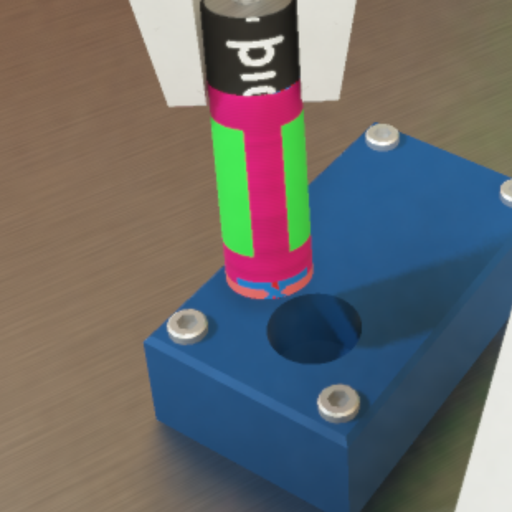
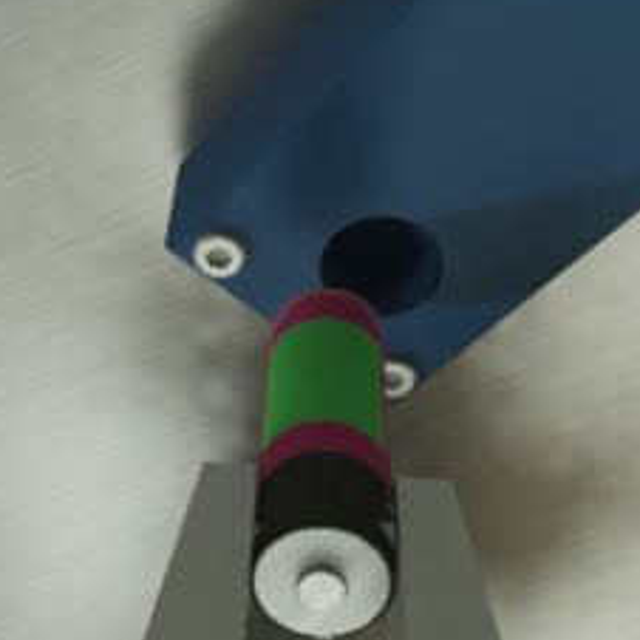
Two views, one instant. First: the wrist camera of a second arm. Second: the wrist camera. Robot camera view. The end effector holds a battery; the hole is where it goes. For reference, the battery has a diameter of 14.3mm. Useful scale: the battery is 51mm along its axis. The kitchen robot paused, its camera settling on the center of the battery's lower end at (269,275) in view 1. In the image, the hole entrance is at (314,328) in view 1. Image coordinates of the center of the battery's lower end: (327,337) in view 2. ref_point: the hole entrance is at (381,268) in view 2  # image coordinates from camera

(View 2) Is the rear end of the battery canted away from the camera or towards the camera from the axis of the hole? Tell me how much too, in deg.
10° towards
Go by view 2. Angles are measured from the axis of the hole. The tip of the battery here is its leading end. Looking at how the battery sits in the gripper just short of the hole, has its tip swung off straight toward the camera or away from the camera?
Its tip has swung 10° away from the camera.
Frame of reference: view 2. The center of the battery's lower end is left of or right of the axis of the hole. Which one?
left
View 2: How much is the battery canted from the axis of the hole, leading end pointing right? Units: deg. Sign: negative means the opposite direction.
0
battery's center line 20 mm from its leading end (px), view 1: (261,172)
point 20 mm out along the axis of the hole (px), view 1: (310,245)
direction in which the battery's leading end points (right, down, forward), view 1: [-0.01, 0.87, 0.49]
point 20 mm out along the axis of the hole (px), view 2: (383,362)
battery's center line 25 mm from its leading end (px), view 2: (324,443)
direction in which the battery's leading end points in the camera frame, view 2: [0.10, -0.52, 0.85]
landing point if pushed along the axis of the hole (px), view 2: (328,270)
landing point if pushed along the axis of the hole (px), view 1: (274,334)
